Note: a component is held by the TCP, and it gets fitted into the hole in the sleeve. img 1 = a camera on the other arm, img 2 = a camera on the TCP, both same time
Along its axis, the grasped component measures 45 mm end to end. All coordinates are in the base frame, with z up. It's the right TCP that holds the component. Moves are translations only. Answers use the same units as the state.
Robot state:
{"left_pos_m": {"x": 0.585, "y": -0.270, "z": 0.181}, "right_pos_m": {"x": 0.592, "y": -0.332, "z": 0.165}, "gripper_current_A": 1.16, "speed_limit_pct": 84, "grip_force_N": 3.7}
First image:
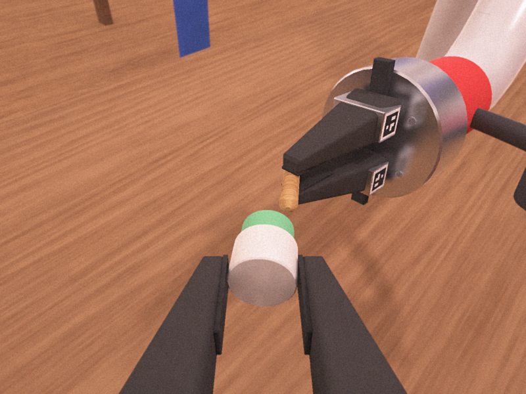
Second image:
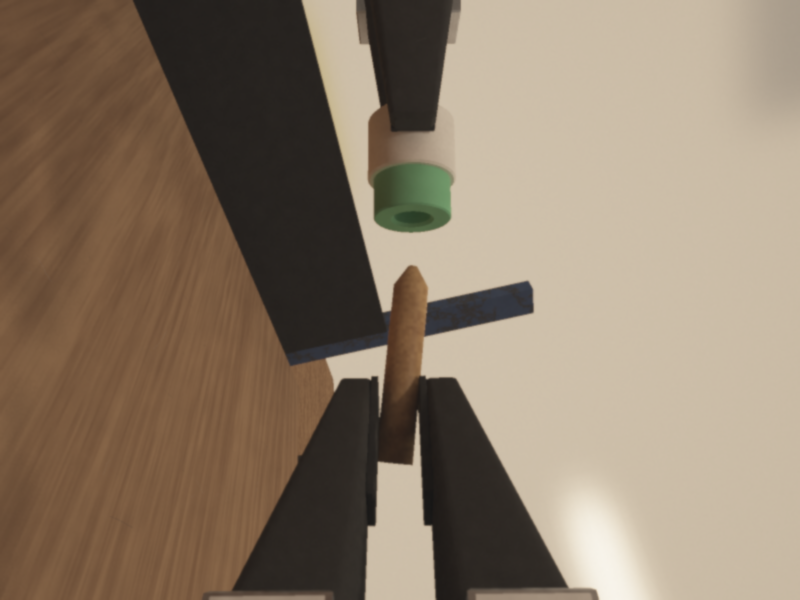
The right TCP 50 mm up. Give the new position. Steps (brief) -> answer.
Now at {"x": 0.592, "y": -0.332, "z": 0.165}
Move by {"x": 0.000, "y": 0.000, "z": 0.050}
x: 0.592 + 0.000 = 0.592
y: -0.332 + 0.000 = -0.332
z: 0.165 + 0.050 = 0.215
=> {"x": 0.592, "y": -0.332, "z": 0.215}
